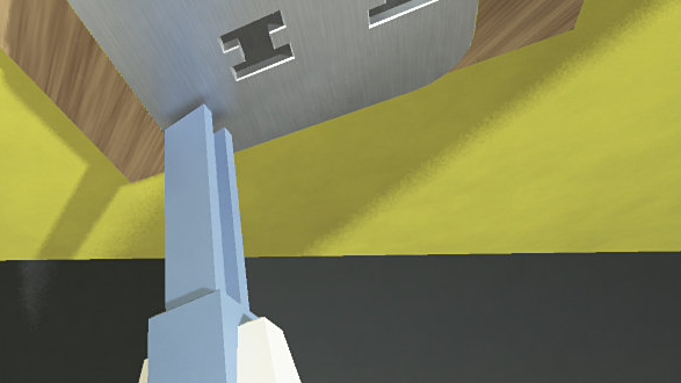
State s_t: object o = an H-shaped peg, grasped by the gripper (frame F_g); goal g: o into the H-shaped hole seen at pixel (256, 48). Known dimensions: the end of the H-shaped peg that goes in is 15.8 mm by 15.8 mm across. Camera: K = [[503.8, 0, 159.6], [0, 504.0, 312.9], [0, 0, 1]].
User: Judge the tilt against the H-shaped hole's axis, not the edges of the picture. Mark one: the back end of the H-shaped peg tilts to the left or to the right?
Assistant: left
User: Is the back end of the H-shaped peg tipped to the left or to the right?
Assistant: left
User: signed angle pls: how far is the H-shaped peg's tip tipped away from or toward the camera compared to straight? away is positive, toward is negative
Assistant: +11°
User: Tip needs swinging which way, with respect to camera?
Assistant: Toward the camera.
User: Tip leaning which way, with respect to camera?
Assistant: Away from the camera.
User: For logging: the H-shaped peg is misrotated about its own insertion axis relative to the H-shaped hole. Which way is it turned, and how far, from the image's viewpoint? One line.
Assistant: counterclockwise 14 degrees
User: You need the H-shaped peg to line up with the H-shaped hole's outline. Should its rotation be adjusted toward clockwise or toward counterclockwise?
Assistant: It should be adjusted toward clockwise.
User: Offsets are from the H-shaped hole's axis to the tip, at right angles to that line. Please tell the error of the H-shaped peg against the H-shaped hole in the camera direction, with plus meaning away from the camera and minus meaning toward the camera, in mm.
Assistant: +25.1 mm
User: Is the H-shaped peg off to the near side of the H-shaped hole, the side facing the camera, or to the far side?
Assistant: far
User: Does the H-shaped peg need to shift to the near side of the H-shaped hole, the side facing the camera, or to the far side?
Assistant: near
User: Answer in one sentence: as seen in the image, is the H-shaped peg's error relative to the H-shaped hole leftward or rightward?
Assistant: Its error is leftward.
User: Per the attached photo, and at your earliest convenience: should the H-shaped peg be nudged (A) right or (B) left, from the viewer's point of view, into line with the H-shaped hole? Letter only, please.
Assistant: A
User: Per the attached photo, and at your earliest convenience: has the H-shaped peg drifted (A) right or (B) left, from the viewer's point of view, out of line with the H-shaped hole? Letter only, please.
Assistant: B
